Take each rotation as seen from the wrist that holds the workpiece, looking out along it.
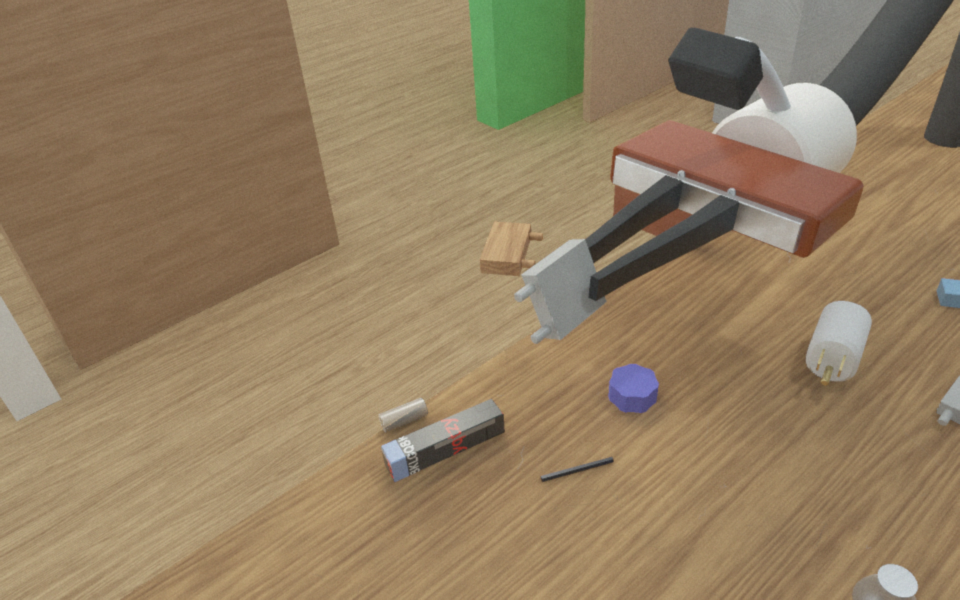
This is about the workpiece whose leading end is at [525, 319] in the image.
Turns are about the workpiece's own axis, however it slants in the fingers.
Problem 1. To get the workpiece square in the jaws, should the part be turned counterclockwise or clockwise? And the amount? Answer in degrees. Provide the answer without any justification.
Counterclockwise, 25°
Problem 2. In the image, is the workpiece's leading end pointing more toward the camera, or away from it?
Toward
